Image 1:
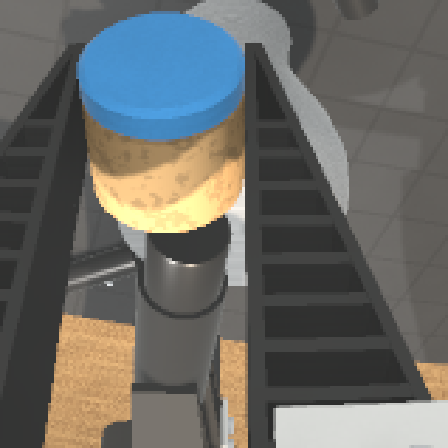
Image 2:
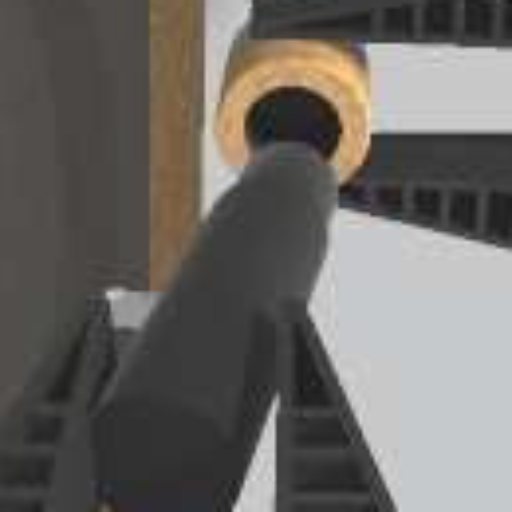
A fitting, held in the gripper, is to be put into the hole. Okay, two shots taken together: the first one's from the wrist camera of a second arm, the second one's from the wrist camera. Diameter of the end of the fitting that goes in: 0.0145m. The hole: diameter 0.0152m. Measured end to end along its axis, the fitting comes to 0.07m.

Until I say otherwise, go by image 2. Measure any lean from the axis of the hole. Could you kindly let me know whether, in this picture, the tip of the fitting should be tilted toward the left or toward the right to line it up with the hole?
The tip should be tilted toward the left.

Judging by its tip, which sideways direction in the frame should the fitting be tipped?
Left

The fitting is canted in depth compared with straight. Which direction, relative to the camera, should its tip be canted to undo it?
Toward the camera

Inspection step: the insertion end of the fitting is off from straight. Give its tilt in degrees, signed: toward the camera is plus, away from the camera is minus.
-6°

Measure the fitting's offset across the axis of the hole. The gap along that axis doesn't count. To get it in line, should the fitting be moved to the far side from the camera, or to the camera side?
To the camera side, 2.8 mm.
